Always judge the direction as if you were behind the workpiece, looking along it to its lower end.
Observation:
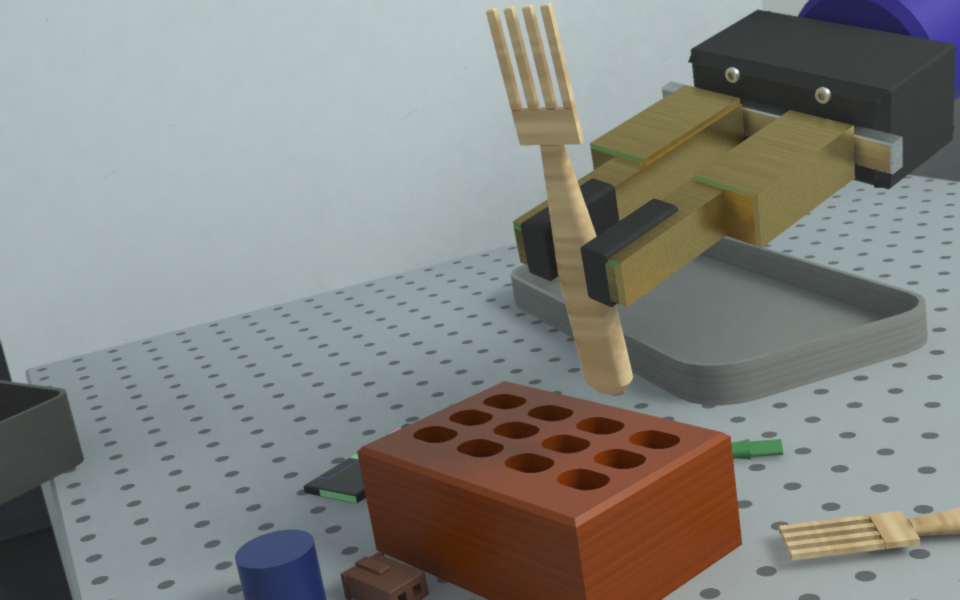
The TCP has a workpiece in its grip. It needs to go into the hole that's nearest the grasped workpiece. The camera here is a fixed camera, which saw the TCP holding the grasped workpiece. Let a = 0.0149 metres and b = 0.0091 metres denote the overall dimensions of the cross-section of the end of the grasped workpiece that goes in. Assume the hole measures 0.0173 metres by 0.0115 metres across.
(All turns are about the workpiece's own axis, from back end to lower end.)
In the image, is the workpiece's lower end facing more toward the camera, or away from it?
Away
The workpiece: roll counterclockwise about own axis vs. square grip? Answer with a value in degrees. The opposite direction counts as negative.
19
